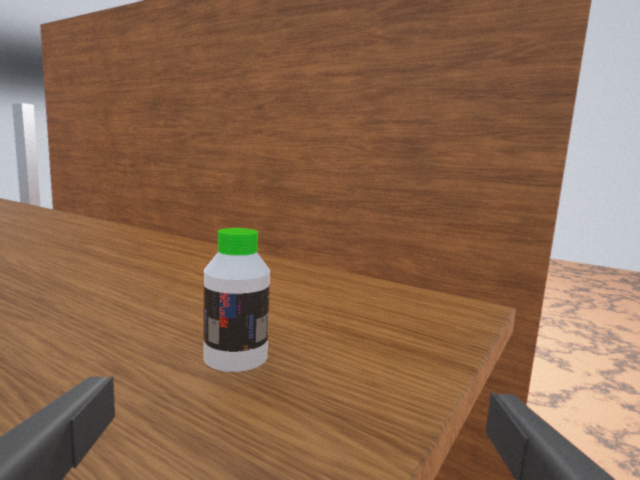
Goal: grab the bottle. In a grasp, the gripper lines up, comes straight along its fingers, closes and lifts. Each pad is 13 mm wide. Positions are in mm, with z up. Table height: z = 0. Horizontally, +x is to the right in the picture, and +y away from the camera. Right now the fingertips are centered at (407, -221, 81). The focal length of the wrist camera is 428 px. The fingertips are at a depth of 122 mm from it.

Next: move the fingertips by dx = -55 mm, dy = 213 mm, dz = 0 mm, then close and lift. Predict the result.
It's held firmly, and lifts cleanly.

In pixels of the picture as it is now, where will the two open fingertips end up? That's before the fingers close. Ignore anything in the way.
(173, 241) and (312, 248)

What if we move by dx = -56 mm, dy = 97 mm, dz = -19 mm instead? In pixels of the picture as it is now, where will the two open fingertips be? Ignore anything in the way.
(94, 320) and (303, 329)

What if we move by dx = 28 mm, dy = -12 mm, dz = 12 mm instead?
(200, 384) and (618, 402)

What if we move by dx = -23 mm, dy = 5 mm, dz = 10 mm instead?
(43, 350) and (409, 366)

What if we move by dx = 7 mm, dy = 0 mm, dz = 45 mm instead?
(135, 243) and (536, 263)

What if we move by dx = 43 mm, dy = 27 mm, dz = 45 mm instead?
(280, 231) and (604, 247)

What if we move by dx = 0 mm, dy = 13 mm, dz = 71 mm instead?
(127, 143) and (501, 163)

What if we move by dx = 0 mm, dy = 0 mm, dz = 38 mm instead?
(108, 265) and (505, 284)
